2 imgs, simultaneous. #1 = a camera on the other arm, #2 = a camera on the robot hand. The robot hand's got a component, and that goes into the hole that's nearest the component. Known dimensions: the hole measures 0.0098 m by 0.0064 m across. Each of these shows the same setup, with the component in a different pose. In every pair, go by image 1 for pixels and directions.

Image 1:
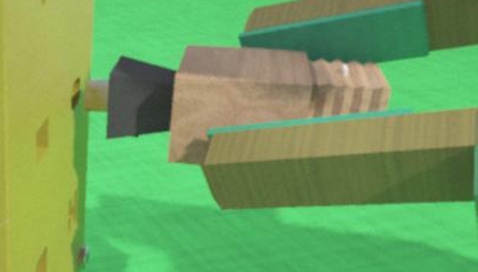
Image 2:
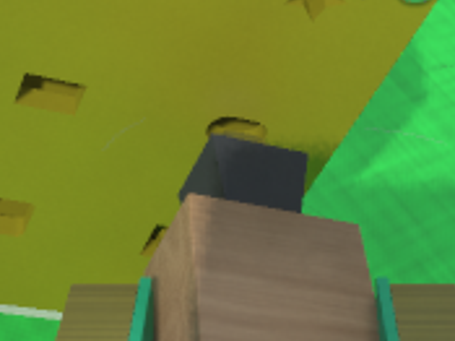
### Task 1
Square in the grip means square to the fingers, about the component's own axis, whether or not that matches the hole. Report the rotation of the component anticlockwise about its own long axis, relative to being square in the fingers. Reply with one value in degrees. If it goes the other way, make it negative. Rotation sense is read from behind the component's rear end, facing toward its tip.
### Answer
-23.3
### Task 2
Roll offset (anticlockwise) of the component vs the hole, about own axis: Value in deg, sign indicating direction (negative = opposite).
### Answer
0.0
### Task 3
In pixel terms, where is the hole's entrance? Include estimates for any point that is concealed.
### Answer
(75, 94)

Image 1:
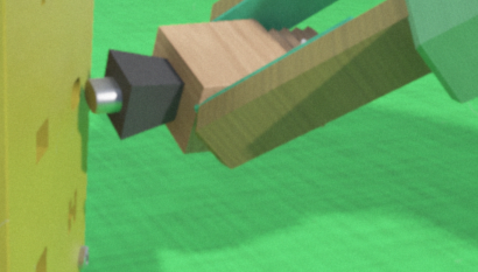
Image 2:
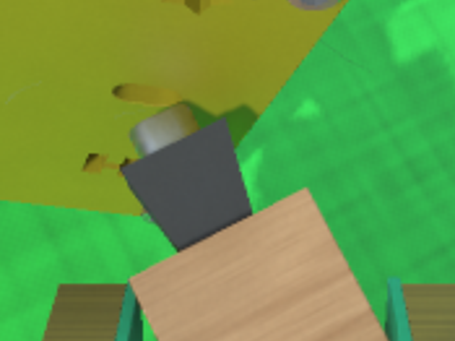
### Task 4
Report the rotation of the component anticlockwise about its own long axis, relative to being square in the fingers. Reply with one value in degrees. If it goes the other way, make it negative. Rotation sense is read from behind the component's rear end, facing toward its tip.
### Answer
-2.2
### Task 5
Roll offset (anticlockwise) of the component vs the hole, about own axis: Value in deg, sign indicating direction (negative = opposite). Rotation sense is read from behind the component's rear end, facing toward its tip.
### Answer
+16.9
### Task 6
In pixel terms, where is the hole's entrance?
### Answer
(75, 94)
